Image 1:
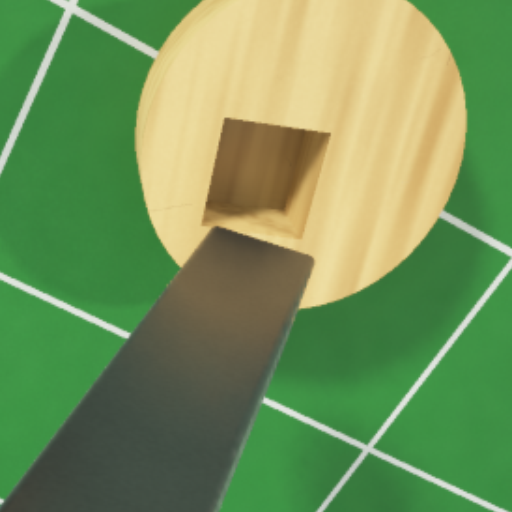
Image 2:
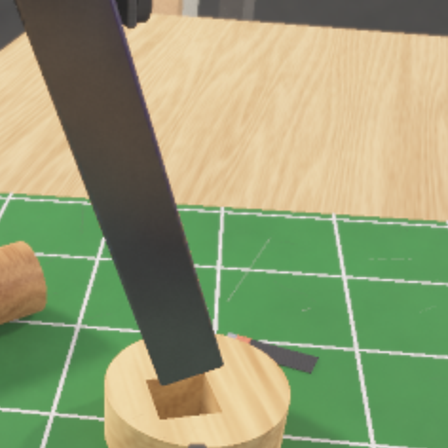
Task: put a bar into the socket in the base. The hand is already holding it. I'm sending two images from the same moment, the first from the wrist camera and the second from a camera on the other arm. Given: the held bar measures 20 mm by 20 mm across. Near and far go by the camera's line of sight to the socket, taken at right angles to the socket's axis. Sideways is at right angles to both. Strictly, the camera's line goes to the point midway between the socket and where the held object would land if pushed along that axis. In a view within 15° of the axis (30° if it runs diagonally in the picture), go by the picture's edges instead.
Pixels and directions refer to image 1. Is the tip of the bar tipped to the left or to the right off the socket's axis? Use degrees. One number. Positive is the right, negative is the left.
15
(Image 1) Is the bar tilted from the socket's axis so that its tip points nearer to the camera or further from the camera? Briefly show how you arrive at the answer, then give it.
Tip at (247, 291)
50 mm back along its center line: (186, 402)
If it were straight, that would be at (298, 421)
The difference has a component of 56.9 px nearer to the camera
At about 6.02 px/mm, that's 56.9 / 6.02 = 9.5 mm
Its back end leans asin(9.5 / 50) = 11° that way, so its tip points further from the camera
=> further
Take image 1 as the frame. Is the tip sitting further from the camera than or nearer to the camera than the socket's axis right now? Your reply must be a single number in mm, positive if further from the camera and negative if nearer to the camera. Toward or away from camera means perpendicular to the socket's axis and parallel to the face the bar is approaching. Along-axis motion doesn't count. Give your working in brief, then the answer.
Image 1: tip at (247, 291), socket at (264, 180)
Image 2: tip at (186, 355), socket at (182, 395)
Let g be the gap along the axis, d the offset away from image 1's camera, and s the offset to the right in image 1
s ≈ -11.8 mm
In image 1 it looks 15.2 mm out along the axis: 0.32 g + 0.94 d + 0.08 s = 15.2
In image 2 it looks 12.3 mm out along the axis: 0.77 g - 0.35 d + 0.53 s = 12.3
Solving: g = 27.6 mm, d = 7.8 mm
=> 7.8
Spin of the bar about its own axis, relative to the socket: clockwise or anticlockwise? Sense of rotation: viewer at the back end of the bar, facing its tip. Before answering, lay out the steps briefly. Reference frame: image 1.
Across its tip, its midline runs from (196, 275) to (298, 308)
Matched to the socket, that would run from (195, 278) to (299, 305)
So it's rolled about 4° clockwise
=> clockwise
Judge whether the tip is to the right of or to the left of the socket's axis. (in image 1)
left
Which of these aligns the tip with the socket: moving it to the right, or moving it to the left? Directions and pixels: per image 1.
right
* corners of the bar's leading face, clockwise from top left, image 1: (211, 223), (317, 257), (281, 356), (182, 323)
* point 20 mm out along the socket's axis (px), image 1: (281, 210)
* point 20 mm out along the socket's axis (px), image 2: (187, 348)
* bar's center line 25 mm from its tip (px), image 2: (164, 293)
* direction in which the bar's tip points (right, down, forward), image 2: [0.32, 0.69, 0.65]
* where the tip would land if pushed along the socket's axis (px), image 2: (180, 423)
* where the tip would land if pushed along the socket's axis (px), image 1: (227, 242)
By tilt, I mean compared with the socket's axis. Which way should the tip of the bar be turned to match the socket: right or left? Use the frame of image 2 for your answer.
Left
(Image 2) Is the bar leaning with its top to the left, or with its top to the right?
Top to the left
